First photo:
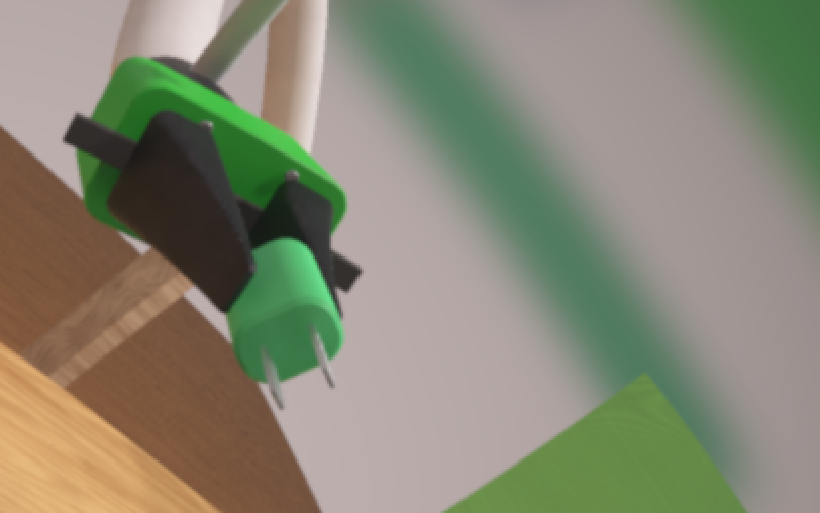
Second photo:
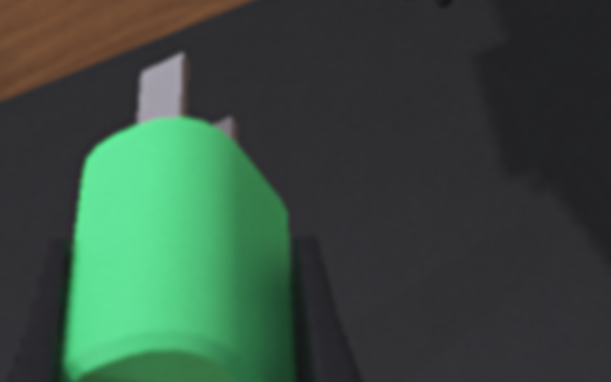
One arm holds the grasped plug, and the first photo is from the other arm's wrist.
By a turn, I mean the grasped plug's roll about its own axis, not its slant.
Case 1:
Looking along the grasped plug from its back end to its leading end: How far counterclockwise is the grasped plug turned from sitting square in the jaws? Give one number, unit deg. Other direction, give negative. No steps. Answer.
+31.4
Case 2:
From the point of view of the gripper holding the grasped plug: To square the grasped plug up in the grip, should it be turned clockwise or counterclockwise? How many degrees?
31.4 degrees clockwise
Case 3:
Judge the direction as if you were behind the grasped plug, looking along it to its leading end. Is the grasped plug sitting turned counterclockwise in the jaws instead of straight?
yes
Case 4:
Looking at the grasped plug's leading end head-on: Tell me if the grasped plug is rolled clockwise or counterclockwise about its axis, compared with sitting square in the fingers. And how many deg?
31.4 degrees clockwise
